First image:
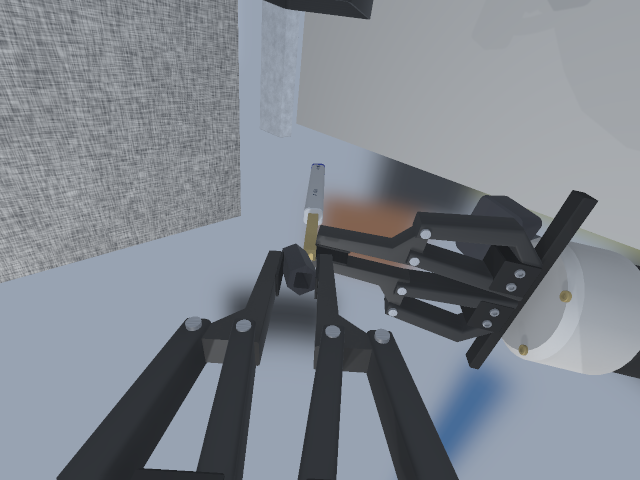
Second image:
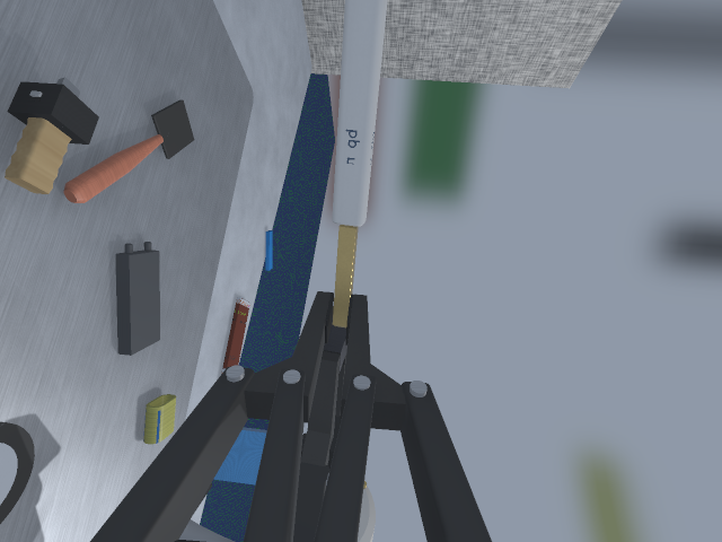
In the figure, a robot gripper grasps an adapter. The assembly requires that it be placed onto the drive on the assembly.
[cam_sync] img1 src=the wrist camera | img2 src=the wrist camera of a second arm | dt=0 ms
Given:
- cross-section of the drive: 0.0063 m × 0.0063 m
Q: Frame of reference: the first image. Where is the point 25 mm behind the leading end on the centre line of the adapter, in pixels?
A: (302, 279)
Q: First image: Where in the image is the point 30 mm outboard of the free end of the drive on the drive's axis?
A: (304, 297)
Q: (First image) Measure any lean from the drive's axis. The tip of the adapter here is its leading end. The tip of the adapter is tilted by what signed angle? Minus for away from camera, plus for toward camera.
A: -13°
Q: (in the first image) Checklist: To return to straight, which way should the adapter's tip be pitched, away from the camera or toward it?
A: The tip should be pitched 13° toward the camera.
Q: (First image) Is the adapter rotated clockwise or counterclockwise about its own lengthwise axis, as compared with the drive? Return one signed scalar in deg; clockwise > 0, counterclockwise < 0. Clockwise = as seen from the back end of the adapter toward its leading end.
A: 11
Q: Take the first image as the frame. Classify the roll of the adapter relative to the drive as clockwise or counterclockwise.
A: Clockwise
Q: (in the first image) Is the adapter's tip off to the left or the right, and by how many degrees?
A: The left, 13°
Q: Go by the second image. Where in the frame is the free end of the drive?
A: (341, 324)
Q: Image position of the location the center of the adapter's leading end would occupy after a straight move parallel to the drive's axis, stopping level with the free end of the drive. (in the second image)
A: (342, 315)
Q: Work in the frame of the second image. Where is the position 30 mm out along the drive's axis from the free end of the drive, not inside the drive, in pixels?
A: (336, 382)
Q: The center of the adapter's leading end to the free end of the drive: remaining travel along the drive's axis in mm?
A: 2.0 mm
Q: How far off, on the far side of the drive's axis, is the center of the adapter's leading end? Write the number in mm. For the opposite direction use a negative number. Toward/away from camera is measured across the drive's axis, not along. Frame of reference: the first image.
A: -0.4
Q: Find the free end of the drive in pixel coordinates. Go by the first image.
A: (309, 256)
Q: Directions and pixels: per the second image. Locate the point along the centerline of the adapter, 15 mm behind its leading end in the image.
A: (331, 350)
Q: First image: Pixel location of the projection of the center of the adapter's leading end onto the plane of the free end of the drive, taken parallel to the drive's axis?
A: (293, 253)
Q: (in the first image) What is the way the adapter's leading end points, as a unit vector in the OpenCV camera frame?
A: [-0.23, -0.32, 0.92]
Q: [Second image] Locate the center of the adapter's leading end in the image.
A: (342, 319)
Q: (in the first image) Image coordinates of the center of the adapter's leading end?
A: (293, 256)
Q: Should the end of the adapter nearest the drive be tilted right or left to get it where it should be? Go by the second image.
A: left
